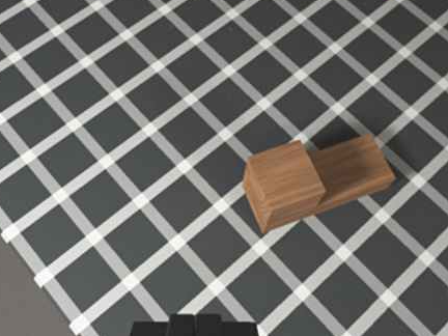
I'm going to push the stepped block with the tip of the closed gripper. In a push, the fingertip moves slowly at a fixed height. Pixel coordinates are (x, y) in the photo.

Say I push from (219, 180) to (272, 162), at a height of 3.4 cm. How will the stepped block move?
It slides, and turns clockwise by about 20° (seen from above).
